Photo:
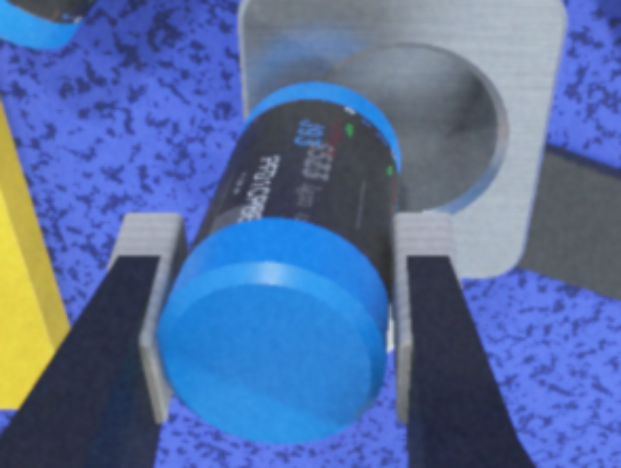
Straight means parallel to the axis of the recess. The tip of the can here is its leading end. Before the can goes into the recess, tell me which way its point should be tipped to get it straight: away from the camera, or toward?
Toward

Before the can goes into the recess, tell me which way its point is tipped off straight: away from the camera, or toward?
Away

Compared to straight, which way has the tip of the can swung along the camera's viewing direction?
Away from the camera

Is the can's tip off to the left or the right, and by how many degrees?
The right, 4°

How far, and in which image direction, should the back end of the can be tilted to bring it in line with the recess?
4° to the right

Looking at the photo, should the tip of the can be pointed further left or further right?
It should be pointed further left.

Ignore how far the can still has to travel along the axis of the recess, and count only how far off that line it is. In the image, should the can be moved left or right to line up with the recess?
Right

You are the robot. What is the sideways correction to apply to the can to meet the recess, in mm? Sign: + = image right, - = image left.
+16.7 mm
